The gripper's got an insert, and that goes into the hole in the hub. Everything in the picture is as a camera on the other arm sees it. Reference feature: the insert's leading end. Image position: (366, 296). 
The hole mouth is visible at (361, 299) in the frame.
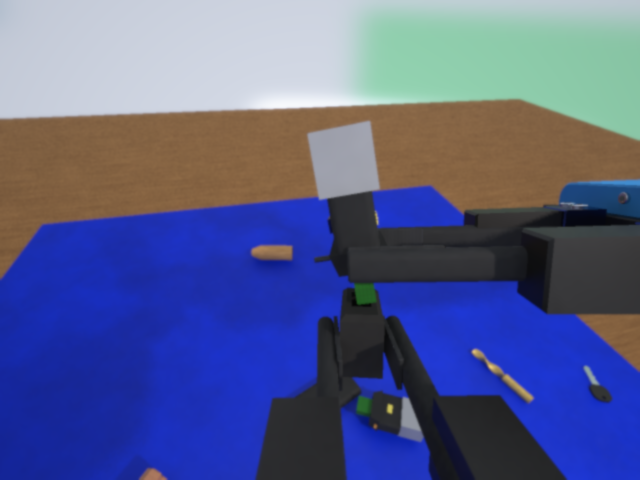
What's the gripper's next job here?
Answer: Tilt the insert's tail end 9 degrees right, pivoting on its tip. Shift the insert 2.2 mm left and 1.2 mm to the near side. Then push it straight in.
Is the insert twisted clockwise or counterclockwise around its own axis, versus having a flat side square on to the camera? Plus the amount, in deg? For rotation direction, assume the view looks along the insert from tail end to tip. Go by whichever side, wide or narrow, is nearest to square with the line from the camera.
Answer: clockwise, 1 degree
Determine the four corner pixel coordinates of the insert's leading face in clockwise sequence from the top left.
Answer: (357, 291), (373, 288), (376, 302), (357, 304)
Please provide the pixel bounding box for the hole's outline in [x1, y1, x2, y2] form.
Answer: [351, 292, 371, 307]
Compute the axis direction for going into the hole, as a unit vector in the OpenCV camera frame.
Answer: [0.01, 0.98, 0.20]
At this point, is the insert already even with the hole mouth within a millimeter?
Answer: yes
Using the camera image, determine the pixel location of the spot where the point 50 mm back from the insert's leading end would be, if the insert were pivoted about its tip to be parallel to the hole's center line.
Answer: (368, 177)
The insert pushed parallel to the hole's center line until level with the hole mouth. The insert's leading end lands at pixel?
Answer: (366, 298)
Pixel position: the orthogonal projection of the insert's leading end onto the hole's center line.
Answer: (361, 297)
